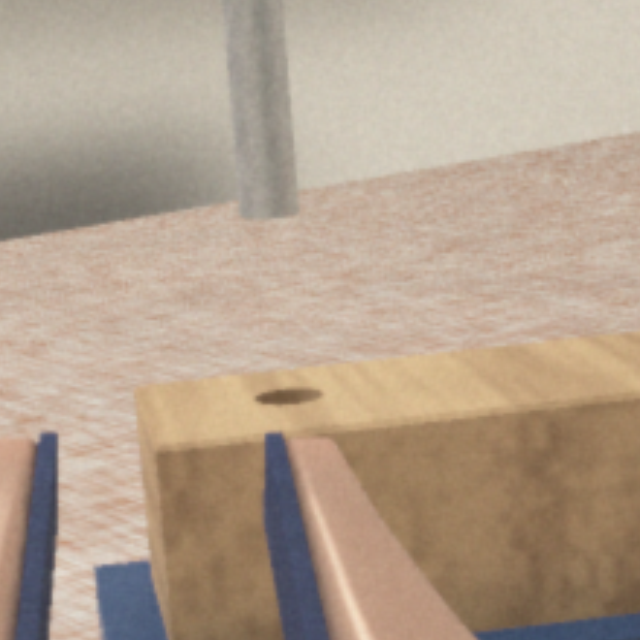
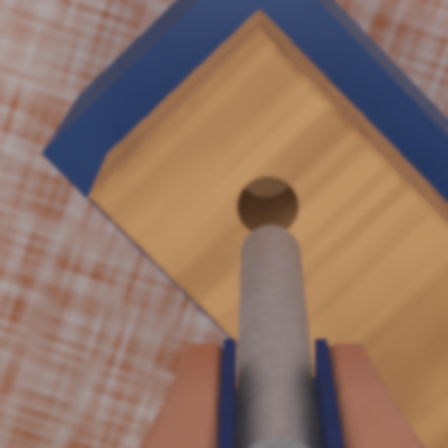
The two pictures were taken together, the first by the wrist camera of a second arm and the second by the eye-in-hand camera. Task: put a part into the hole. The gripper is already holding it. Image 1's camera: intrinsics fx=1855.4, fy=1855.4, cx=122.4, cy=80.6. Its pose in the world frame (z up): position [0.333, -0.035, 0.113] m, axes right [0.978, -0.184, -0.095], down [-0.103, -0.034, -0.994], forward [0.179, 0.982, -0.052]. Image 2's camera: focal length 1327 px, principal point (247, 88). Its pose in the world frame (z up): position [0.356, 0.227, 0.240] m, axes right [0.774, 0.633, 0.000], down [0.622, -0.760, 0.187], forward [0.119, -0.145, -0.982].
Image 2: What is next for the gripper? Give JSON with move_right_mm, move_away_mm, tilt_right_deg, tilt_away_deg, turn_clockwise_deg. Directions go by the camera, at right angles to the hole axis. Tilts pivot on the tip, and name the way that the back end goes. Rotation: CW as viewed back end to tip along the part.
{"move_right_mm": 0.0, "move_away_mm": 0.4, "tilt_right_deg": 0, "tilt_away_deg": -1, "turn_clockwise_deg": 0}
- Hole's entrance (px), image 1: (288, 396)
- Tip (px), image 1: (269, 214)
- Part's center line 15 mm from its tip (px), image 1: (259, 95)
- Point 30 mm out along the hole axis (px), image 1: (267, 159)
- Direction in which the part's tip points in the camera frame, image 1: [0.08, 0.99, 0.07]
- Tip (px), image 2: (270, 254)
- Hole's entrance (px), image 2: (267, 206)
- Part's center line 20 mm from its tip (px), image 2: (272, 314)
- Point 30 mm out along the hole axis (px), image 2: (271, 275)
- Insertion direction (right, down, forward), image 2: [0.00, -0.19, 0.98]
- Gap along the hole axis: 23 mm
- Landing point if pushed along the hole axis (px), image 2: (267, 203)
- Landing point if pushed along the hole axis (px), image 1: (286, 396)
